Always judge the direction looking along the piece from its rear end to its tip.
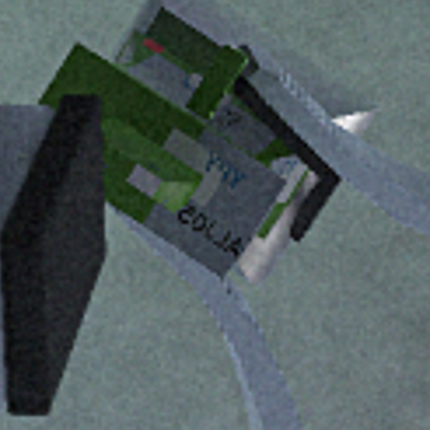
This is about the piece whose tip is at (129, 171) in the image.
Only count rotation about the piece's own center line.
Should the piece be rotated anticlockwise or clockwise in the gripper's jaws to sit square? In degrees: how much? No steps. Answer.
17° anticlockwise

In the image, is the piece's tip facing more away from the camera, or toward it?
toward
